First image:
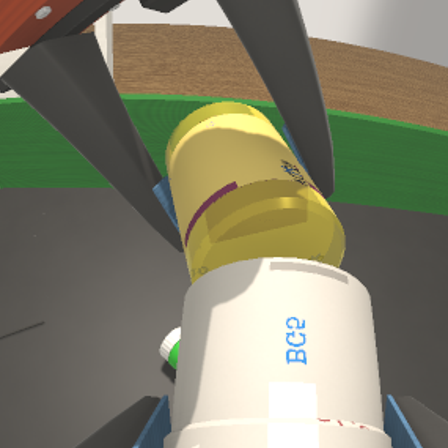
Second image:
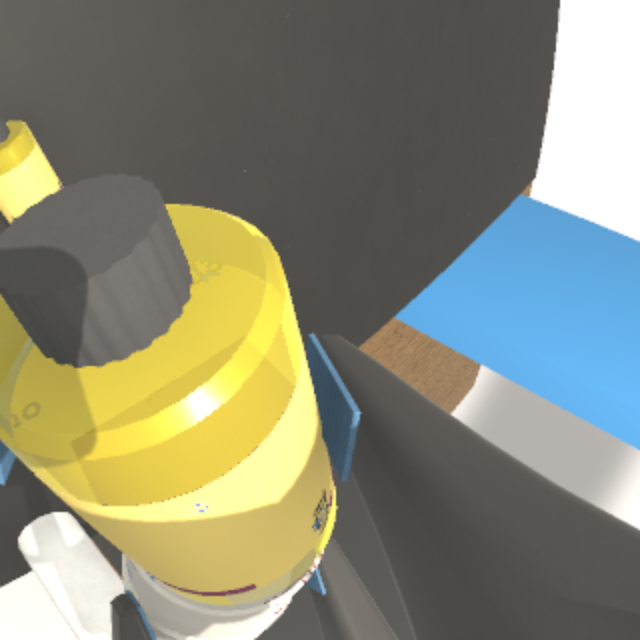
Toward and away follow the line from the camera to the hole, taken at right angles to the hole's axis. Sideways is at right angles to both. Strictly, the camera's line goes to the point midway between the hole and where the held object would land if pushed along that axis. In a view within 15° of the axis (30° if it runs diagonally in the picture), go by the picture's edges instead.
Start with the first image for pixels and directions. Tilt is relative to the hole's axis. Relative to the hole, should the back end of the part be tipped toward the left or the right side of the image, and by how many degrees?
Toward the right side, 17.6 degrees

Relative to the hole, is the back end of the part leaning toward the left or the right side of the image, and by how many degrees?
Toward the left side, 17.6 degrees

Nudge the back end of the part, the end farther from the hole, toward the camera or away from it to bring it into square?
Toward the camera

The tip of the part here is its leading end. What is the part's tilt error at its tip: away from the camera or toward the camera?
The tip is off by 11.4° toward the camera.

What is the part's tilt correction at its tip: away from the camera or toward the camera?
The tip needs 11.4° away from the camera.

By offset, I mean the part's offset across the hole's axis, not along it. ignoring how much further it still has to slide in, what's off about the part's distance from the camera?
it's too close

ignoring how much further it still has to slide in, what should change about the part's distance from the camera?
make it farther

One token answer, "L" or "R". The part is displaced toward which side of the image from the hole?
L
